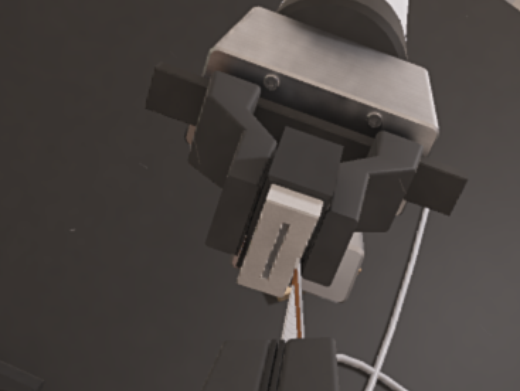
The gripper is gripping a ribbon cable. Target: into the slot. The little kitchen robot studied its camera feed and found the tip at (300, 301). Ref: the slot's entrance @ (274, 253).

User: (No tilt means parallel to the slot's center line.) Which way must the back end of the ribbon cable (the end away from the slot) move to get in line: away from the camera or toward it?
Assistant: Away from the camera
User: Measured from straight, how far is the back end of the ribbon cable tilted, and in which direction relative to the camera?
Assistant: 22°, toward the camera
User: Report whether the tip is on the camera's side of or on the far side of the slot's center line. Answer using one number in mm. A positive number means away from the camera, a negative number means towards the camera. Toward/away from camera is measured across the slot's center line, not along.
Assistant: -4.1
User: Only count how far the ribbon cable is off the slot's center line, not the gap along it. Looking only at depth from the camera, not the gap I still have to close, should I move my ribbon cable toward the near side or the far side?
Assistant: Toward the far side.
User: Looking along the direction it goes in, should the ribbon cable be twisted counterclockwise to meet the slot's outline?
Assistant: No.
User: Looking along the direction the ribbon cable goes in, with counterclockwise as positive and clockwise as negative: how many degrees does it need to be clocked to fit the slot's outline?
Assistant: -22°
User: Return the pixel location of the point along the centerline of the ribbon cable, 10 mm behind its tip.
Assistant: (295, 332)
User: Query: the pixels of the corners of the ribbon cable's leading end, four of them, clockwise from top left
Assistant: (296, 259), (299, 259), (304, 342), (301, 342)
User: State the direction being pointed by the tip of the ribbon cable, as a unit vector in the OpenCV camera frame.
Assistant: [0.00, -0.22, 0.98]
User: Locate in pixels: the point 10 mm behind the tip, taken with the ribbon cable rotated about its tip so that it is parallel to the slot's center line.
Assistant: (290, 346)
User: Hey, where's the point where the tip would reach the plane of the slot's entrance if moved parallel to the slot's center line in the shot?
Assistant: (312, 250)
